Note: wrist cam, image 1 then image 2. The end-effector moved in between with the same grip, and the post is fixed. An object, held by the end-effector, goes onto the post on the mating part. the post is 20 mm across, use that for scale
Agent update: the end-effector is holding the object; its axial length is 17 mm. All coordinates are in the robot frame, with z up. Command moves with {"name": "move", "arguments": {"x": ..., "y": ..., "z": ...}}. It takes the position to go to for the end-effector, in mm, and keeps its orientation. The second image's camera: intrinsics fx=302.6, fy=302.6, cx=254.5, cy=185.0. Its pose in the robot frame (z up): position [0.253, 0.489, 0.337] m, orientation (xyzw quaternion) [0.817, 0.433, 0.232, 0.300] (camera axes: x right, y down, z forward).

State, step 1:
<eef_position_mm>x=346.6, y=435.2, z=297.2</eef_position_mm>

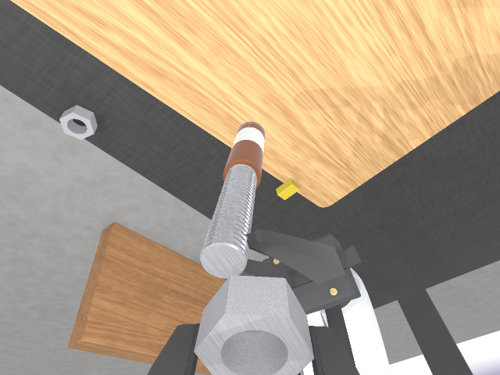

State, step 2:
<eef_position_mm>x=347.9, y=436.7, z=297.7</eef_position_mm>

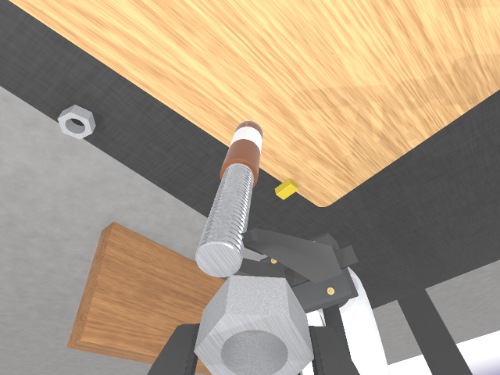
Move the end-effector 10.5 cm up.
{"name": "move", "arguments": {"x": 347.9, "y": 436.7, "z": 402.7}}
